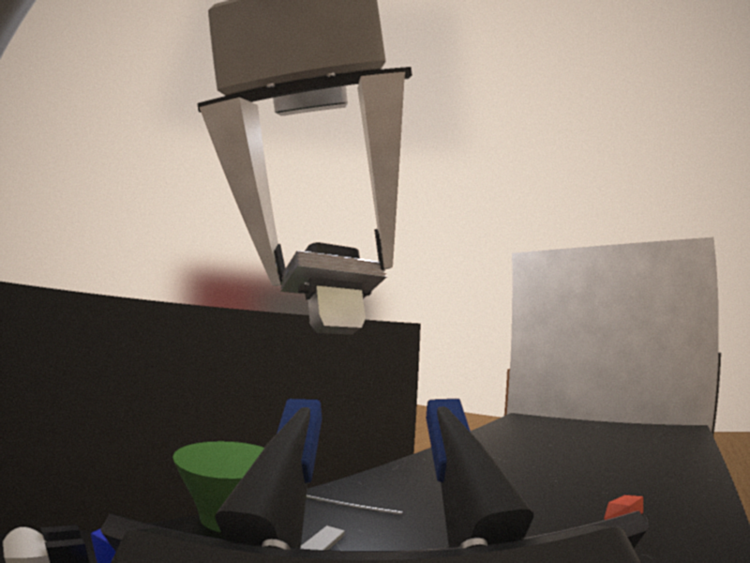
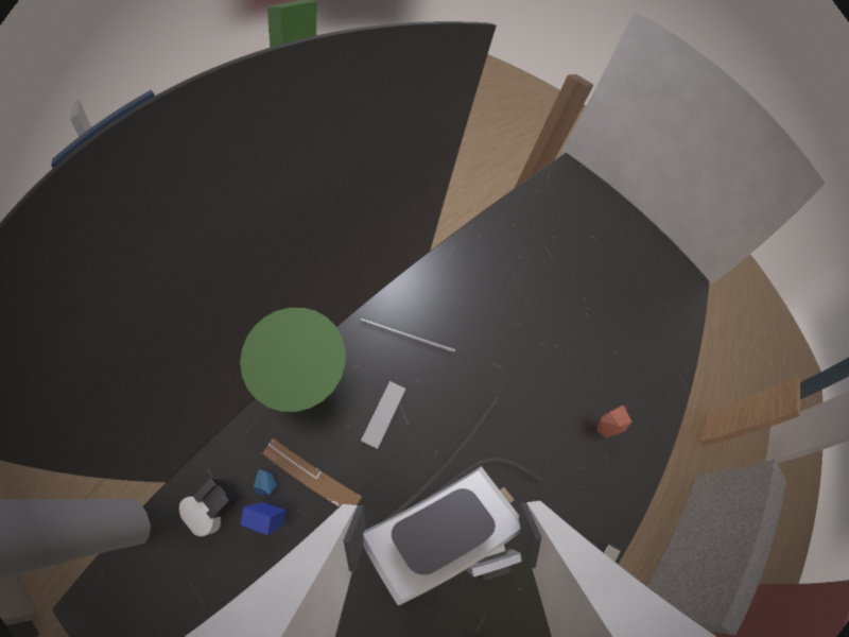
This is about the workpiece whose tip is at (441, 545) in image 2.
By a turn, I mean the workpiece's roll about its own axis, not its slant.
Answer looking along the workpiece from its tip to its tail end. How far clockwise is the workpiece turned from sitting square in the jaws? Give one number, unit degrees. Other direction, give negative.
31
